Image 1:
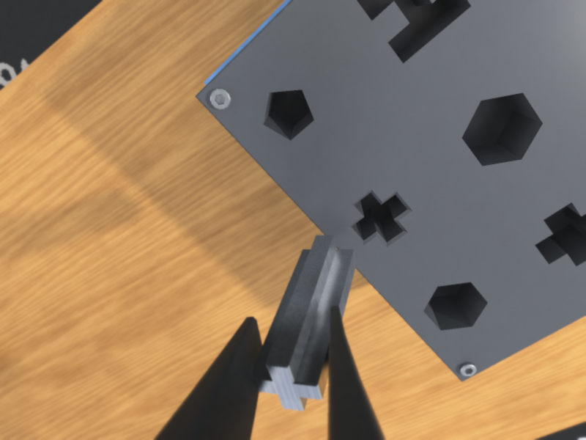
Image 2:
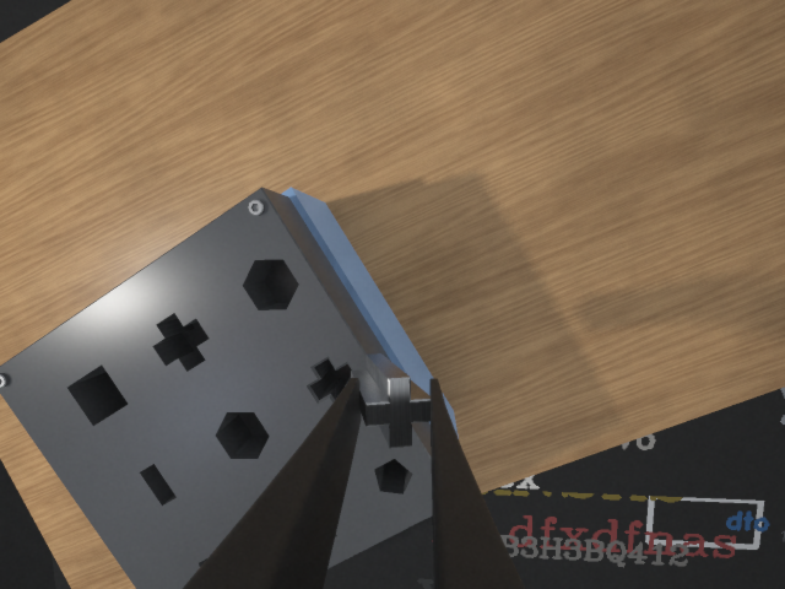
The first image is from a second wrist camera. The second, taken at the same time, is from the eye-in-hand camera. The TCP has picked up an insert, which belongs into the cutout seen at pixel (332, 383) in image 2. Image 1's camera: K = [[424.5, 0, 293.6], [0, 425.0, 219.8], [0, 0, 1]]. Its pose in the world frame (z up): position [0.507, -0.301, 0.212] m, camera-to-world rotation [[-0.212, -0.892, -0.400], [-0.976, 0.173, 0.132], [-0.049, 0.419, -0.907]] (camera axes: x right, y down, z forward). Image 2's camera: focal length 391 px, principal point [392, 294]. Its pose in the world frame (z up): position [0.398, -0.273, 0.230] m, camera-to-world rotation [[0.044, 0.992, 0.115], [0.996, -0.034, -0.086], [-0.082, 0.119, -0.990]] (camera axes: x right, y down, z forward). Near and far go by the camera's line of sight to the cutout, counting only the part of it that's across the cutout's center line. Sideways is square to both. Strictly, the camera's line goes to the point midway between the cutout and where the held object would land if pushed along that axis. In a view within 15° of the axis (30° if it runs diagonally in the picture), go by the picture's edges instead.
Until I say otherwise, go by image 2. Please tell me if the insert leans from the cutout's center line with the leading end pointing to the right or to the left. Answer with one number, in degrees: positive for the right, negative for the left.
-9
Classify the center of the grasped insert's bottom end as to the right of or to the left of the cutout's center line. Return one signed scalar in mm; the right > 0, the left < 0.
12.1
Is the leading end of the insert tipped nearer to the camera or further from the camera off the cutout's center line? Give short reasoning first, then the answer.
Leading end at [374, 376]
30 mm back along its center line: [388, 396]
If it were straight, that would be at [360, 412]
The difference has a component of 25.7 px nearer to the camera
At about 3.44 px/mm, that's 25.7 / 3.44 = 7.5 mm
Its rear end leans asin(7.5 / 30) = 14° that way, so its leading end points further from the camera
=> Further
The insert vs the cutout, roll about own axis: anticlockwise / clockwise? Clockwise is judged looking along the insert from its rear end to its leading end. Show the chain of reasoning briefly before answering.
Across its leading end, its midline runs from [352, 378] to [395, 375]
Matched to the cutout, that would run from [355, 389] to [392, 364]
So it's rolled about 31° clockwise
=> Clockwise
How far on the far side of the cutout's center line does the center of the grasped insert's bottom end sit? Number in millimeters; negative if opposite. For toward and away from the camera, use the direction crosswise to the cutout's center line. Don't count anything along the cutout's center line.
-13.2
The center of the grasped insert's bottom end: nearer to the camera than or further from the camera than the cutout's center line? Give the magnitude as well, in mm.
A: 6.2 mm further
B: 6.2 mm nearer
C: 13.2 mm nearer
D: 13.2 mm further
C
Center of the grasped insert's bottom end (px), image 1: [329, 255]
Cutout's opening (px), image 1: [379, 219]
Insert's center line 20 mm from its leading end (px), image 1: [314, 301]
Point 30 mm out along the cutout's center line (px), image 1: [395, 268]
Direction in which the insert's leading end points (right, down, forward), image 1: [0.27, -0.56, 0.78]
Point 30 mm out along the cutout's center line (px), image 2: [309, 416]
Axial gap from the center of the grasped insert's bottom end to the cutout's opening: 8.7 mm
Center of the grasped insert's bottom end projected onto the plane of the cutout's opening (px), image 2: [377, 369]
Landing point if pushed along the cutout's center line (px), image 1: [328, 242]
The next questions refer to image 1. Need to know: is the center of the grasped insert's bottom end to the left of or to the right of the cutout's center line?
Left
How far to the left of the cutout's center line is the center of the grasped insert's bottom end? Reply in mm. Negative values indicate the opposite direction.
17.2
